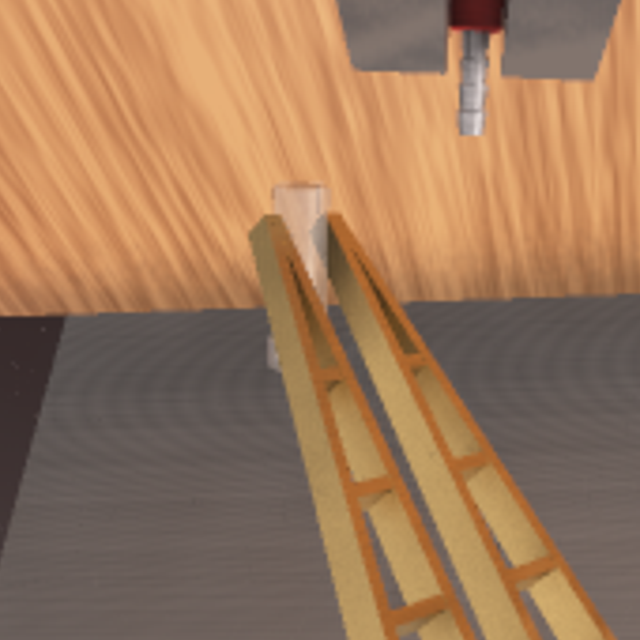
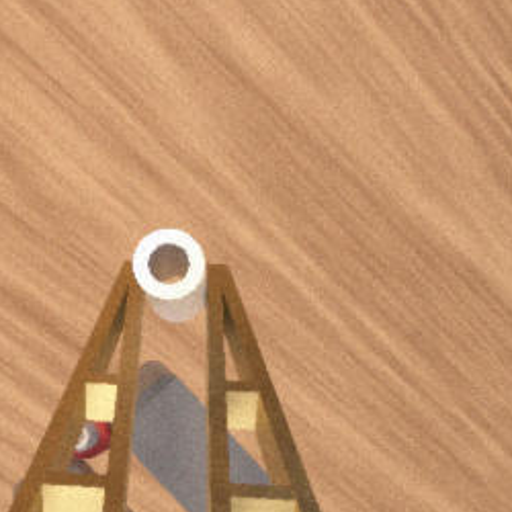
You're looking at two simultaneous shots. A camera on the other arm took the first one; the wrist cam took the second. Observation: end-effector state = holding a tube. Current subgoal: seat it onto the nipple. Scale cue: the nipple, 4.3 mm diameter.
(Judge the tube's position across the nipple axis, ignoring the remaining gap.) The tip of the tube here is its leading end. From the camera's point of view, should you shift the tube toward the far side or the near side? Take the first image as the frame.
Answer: The near side

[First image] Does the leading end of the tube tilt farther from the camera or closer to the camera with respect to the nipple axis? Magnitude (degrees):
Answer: closer, 2°
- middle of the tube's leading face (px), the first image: [300, 184]
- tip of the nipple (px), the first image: [471, 135]
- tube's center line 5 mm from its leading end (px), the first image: [300, 220]
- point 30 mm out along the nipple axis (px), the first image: [460, 353]
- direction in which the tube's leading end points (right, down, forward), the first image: [0.02, -1.00, -0.01]
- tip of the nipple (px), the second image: [76, 436]
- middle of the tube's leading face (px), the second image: [177, 293]
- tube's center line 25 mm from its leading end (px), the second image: [168, 264]
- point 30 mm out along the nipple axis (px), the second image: [51, 442]
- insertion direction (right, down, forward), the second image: [0.09, 0.19, 0.98]
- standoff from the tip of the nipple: 8.0 mm
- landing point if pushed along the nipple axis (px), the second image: [177, 300]
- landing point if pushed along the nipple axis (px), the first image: [303, 127]
